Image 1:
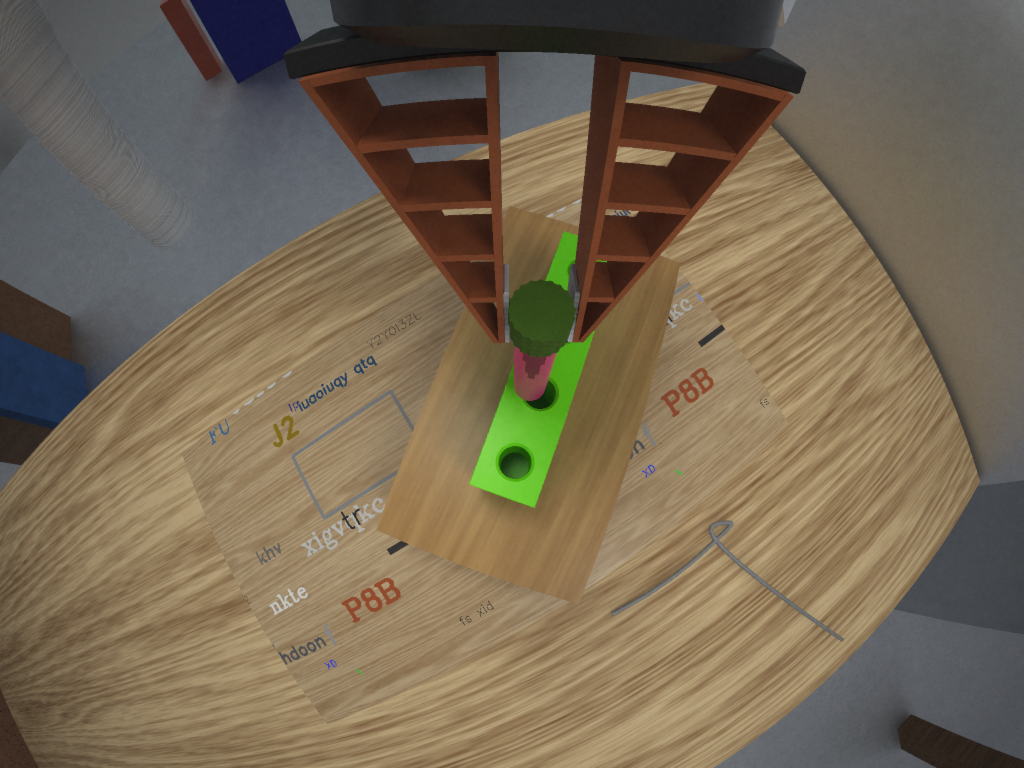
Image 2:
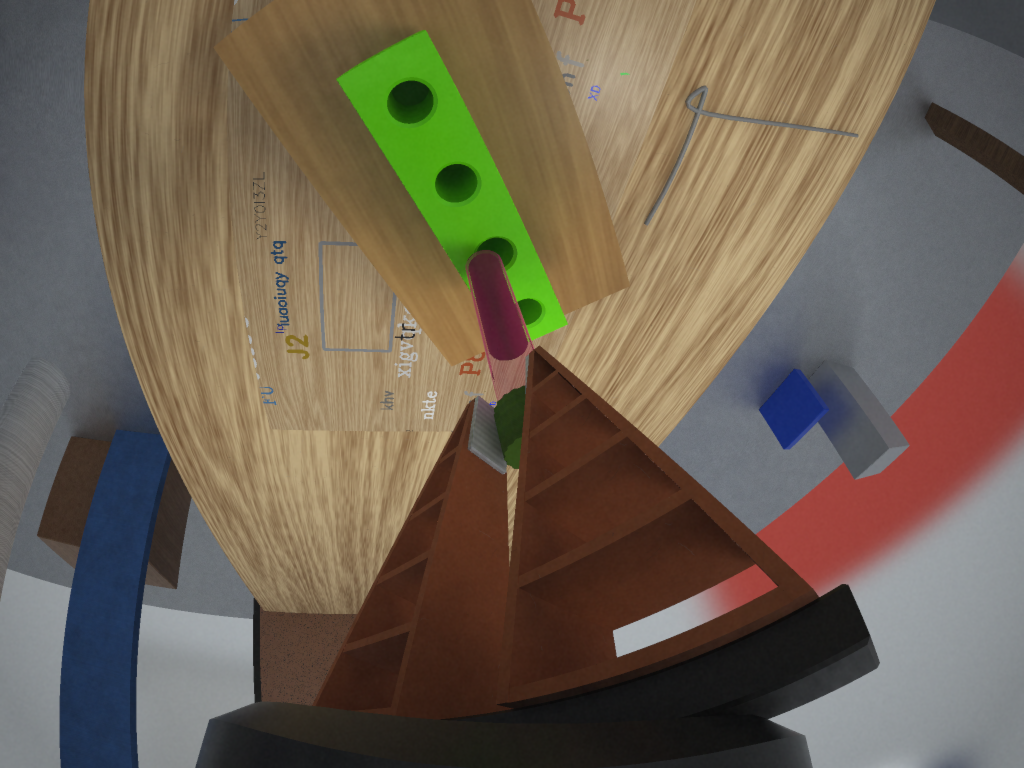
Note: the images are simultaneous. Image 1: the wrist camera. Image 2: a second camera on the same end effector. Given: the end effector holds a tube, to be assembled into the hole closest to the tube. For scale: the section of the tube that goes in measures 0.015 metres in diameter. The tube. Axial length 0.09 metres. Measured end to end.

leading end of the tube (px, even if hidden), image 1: [529, 385]
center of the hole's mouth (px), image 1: [540, 392]
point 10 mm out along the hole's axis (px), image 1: [541, 387]
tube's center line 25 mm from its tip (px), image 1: [531, 371]
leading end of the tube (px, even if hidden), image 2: [483, 264]
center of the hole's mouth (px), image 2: [495, 255]
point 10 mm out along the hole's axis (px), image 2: [499, 268]
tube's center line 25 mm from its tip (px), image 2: [494, 300]
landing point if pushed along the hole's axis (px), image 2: [482, 260]
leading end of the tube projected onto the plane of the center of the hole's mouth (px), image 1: [529, 387]
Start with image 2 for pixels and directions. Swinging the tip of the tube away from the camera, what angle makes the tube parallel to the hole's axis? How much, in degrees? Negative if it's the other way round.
0
